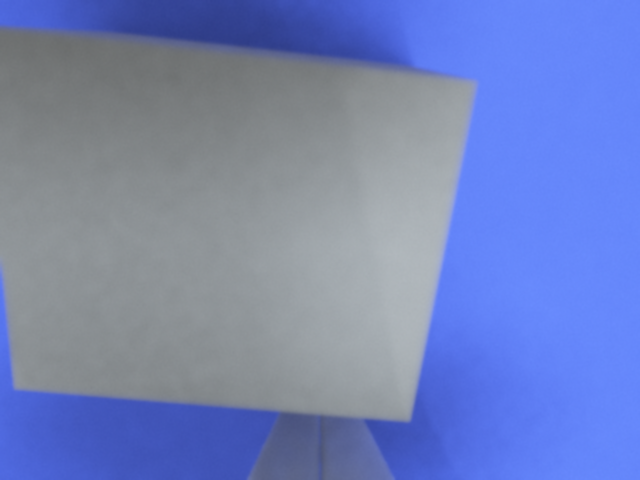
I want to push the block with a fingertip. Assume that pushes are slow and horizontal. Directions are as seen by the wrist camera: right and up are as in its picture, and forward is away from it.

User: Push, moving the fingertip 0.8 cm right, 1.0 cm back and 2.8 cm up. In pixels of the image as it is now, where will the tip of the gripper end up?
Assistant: [367, 253]

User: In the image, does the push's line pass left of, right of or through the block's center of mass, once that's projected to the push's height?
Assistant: Right of it

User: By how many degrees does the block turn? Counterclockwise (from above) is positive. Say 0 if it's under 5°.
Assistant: 17

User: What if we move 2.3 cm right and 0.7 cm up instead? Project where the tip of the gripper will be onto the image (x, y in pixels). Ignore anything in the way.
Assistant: [449, 372]
